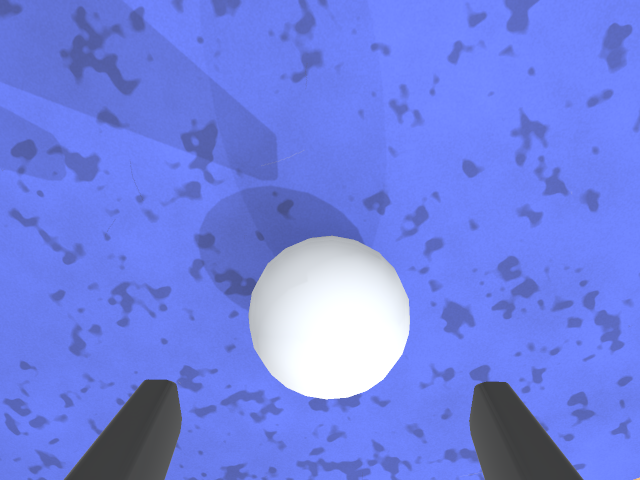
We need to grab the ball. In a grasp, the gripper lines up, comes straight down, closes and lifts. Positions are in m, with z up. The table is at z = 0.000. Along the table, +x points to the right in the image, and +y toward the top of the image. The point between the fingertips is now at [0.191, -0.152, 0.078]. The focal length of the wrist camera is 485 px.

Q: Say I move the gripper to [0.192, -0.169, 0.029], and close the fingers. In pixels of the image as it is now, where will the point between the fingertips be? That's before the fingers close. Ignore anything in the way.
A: [329, 329]

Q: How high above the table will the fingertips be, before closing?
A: 0.029 m

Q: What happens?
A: It's held firmly, and lifts cleanly.

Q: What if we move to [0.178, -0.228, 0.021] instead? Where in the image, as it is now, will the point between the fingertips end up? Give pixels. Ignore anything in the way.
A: [289, 454]

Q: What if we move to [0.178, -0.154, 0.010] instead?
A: [284, 253]

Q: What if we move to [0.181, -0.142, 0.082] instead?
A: [266, 373]
